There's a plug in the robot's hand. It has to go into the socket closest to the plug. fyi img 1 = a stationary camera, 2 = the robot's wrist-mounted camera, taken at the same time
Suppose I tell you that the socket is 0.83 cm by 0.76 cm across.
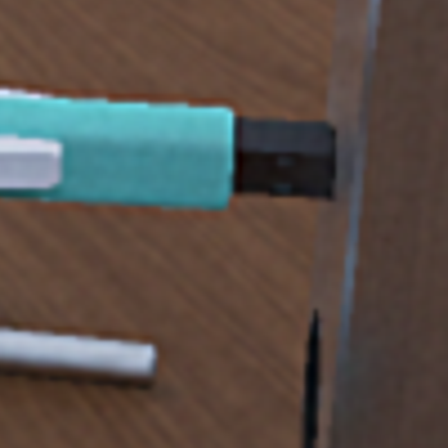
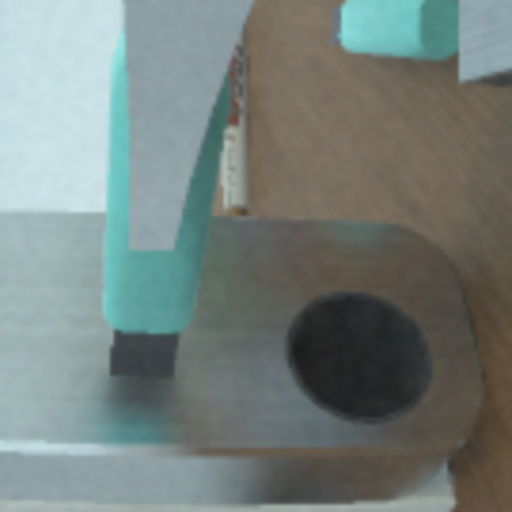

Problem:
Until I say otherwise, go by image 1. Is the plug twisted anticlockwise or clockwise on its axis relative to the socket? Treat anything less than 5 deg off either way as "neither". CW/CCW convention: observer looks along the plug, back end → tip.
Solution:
neither
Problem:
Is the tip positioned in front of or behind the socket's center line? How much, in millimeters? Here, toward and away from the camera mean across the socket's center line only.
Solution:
0.0 mm
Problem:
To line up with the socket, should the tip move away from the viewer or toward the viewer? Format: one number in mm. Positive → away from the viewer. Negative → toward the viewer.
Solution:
0.0
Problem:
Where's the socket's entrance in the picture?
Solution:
(332, 165)
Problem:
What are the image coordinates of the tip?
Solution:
(331, 165)
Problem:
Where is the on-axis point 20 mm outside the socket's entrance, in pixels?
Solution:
(163, 156)
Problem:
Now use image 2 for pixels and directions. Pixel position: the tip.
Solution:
(142, 351)
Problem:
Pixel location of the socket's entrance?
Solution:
(141, 351)
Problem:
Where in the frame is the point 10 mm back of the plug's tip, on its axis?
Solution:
(146, 309)
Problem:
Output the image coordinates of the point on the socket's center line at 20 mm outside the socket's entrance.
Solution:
(151, 260)
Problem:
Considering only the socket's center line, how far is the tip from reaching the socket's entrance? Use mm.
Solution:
0.2 mm
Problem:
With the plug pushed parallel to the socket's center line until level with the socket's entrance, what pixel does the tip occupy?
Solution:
(141, 351)
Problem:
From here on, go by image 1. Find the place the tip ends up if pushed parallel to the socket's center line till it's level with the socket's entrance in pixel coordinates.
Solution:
(332, 165)
